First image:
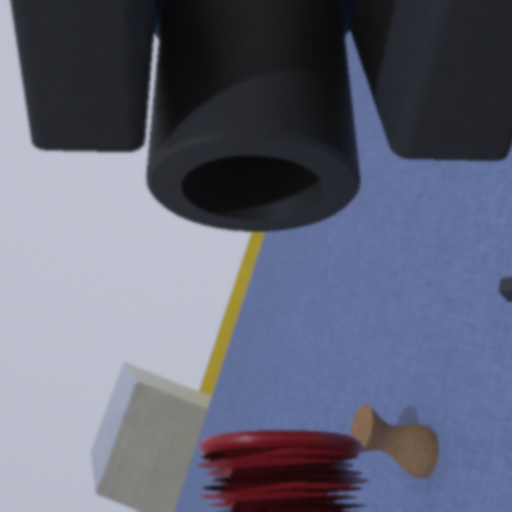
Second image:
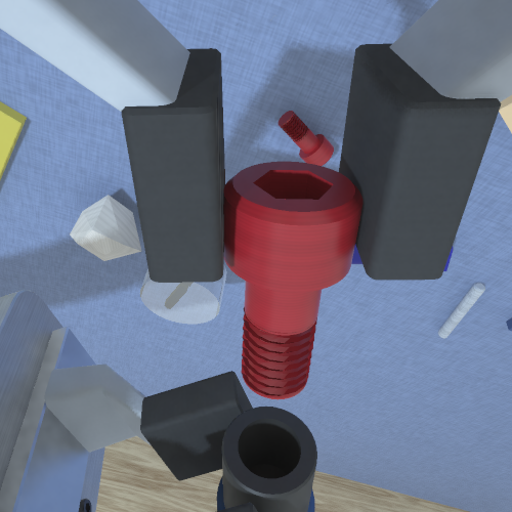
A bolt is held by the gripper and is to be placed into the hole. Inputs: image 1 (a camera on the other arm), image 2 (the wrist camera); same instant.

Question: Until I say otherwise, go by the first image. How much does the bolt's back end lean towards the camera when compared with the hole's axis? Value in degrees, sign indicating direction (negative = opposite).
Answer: -2.2
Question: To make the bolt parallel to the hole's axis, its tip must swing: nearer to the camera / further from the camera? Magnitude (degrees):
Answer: 2.2° further
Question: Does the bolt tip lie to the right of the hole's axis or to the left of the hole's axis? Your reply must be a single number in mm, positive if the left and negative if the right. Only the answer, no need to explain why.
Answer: -1.9
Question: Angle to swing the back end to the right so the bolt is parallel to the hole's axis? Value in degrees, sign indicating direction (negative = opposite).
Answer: -3.2
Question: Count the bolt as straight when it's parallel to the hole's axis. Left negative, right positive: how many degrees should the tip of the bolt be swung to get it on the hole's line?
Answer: 3.2°
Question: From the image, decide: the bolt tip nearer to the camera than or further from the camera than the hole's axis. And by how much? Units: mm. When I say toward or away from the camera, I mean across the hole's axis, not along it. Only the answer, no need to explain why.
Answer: 0.6 mm further
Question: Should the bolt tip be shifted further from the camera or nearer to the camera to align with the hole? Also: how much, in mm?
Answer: 0.6 mm nearer
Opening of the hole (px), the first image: (251,190)
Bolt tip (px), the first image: (279,440)
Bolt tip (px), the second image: (274,373)
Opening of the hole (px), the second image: (269,446)
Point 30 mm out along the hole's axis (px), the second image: (277,341)
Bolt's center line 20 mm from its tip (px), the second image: (283,281)
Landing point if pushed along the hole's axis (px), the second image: (269,437)
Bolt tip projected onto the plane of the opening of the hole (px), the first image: (272,193)
